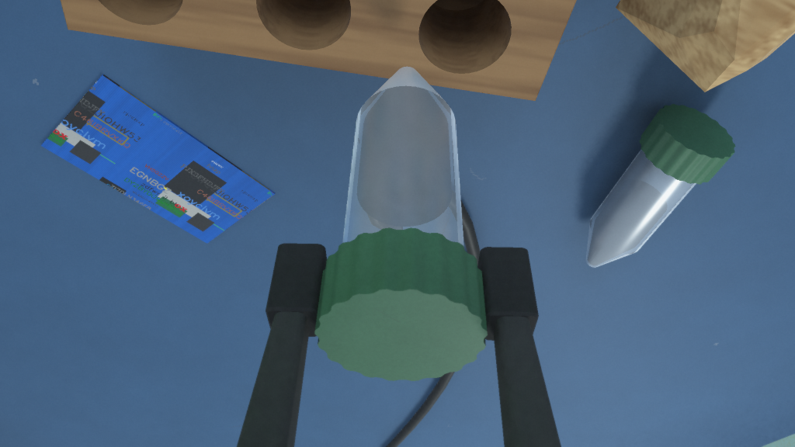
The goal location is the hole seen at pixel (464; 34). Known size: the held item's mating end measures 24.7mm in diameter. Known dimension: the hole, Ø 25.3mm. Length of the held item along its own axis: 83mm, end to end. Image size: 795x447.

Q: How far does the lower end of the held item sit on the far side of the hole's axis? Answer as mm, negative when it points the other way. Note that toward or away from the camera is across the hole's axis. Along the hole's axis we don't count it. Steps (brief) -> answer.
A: Tip at [407, 76], hole at [464, 34]
Gap along the axis ≈ 10.3 mm
Pushed straight in, it lands at [407, 55]
Its miss has a component of 17.5 px away from the camera
Scale that way ≈ 3.19 px/mm
Offset = 17.5 / 3.19 = 5.5 mm
Answer: 5.5
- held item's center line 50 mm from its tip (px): [403, 209]
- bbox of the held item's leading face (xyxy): [395, 66, 418, 85]
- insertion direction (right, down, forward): [0.03, -0.74, 0.68]
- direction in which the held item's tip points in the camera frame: [0.03, -0.74, 0.68]
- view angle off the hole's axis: 31°
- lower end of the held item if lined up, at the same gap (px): [466, 54]
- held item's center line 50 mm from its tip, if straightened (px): [404, 209]
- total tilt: 0°
